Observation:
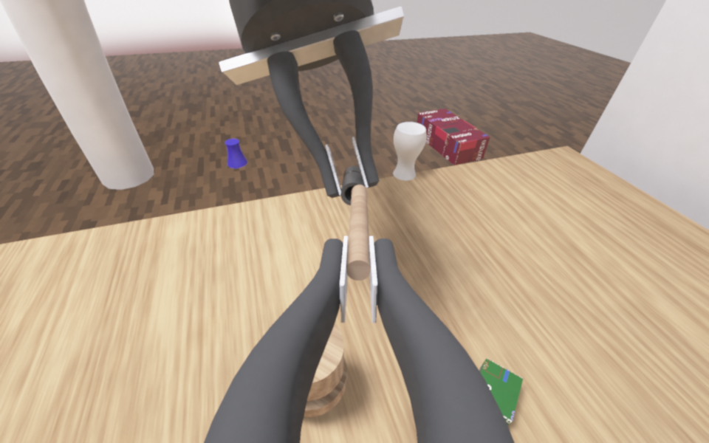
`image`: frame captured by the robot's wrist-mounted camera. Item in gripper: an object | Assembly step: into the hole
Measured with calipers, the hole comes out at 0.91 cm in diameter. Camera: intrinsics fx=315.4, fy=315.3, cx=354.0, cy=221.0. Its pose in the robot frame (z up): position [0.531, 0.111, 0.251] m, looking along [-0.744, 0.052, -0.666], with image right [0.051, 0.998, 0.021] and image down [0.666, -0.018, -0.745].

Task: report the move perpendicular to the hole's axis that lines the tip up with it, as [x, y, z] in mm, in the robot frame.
[1.0, -3.5, -4.2]
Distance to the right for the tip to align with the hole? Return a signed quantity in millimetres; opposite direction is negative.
-3.5
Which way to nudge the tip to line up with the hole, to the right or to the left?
Left
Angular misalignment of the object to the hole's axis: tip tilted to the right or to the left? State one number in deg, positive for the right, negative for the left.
0.3
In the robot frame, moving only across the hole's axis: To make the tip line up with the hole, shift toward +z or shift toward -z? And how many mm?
-z, 4.2 mm
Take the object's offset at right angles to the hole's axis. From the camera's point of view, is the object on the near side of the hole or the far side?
The near side.
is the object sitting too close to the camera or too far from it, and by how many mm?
too close to the camera, 4.3 mm
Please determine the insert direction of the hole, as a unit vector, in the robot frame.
[-0.95, 0.07, -0.29]
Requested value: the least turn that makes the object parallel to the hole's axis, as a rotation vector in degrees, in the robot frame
[0, -1, 0]
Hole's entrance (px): [352, 194]
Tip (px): [359, 191]
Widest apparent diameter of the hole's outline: 16 px
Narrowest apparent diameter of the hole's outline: 15 px
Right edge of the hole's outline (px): [361, 194]
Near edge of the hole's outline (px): [353, 186]
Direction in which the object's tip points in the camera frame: [0.02, -0.43, 0.90]
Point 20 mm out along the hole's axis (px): [352, 208]
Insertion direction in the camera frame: [0.01, -0.42, 0.91]
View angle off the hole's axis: 19.8°
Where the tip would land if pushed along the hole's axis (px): [359, 187]
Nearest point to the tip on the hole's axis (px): [352, 199]
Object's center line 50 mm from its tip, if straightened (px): [359, 234]
